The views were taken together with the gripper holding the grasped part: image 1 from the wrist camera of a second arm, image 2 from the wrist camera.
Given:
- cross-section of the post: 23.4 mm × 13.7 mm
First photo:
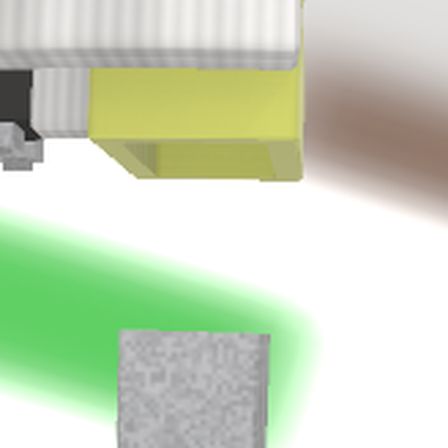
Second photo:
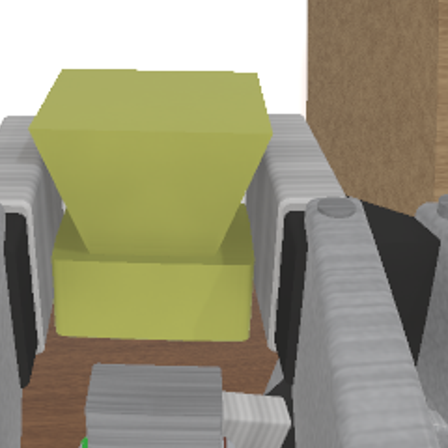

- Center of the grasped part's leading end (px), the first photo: [205, 161]
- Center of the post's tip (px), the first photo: [200, 332]
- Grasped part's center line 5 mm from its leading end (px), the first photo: [207, 116]
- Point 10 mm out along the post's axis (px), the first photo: [203, 238]
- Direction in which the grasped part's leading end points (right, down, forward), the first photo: [-0.03, 0.99, 0.11]
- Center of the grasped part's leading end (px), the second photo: [154, 304]
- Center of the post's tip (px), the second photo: [155, 389]
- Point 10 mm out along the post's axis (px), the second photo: [154, 344]
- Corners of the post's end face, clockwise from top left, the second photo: [93, 363], [221, 366], [223, 416], [84, 412]
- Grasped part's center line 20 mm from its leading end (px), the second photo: [154, 194]
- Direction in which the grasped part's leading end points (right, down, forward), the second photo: [-0.01, 0.94, 0.35]
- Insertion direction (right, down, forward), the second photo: [-0.01, 0.94, 0.35]
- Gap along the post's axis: 18 mm
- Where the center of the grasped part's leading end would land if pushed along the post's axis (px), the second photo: [155, 389]
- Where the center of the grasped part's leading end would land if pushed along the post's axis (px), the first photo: [200, 332]
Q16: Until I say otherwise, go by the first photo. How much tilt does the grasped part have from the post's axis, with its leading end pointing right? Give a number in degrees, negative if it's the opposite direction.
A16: 0
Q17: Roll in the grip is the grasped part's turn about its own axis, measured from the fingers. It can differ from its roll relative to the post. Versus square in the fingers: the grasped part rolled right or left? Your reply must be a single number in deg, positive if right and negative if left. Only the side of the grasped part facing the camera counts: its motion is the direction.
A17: -3
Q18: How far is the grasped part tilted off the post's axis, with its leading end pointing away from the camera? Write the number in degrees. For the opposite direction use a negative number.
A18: 0
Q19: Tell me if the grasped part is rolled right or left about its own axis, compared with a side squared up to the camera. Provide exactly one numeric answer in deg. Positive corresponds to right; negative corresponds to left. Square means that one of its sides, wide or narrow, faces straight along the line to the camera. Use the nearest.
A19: -6
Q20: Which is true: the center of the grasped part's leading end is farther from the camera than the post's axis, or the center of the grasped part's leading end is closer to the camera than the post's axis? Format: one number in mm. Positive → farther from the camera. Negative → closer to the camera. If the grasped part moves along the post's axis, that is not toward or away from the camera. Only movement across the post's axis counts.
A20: 0
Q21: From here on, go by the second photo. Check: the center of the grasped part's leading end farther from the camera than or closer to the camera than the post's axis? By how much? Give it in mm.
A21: 0 mm
